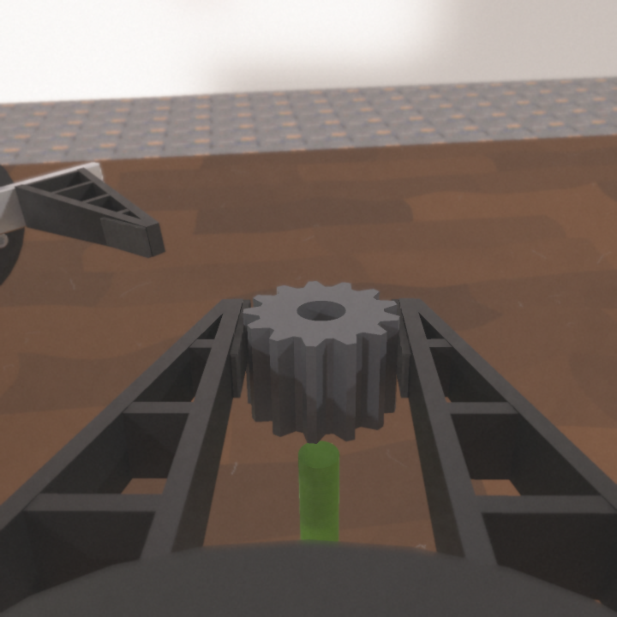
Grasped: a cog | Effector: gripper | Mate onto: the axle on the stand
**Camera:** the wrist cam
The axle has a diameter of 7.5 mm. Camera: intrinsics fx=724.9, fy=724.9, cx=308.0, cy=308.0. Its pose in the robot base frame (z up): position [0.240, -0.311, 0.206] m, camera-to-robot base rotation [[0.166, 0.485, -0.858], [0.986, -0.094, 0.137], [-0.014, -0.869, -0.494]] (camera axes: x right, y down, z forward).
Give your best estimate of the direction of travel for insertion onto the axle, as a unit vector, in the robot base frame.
[0.00, 0.00, -1.00]

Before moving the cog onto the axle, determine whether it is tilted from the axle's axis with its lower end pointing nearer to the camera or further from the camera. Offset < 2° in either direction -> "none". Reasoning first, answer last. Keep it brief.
If it were straight, the cog would be seen about 53° from end-on
It's seen about 58° from end-on
Its rear end leans 58 - 53 = 5° further from the camera, so its lower end points nearer to the camera
Answer: Nearer

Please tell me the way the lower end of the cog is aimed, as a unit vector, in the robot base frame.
[0.09, -0.02, -1.00]

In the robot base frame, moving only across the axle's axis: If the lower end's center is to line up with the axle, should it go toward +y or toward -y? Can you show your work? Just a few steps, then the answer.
Move to the right ≈ -0.6 mm, along [0.18, 0.98, 0.00]
Move further from the camera ≈ -0.2 mm, along [-0.98, 0.18, 0.00]
y: -0.6 × 0.98 + -0.2 × 0.18 = -0.6 mm
Answer: -y

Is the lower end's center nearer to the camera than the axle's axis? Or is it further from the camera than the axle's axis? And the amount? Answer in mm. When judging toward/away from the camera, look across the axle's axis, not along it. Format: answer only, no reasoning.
Further, 0.2 mm

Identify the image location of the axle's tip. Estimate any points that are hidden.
[318, 454]

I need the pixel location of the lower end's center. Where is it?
[321, 400]

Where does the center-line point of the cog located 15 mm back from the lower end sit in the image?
[321, 322]

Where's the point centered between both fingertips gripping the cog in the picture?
[320, 318]

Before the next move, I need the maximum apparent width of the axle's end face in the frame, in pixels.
41 px

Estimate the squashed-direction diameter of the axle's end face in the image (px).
28 px

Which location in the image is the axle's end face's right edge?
[339, 454]

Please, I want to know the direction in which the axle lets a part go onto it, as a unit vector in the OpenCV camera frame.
[0.01, 0.87, 0.49]

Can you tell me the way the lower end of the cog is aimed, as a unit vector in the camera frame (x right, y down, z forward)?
[0.01, 0.91, 0.41]

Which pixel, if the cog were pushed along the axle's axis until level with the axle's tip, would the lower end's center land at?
[322, 453]

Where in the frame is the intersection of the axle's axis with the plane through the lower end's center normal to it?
[318, 401]

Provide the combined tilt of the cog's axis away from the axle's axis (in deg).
5°
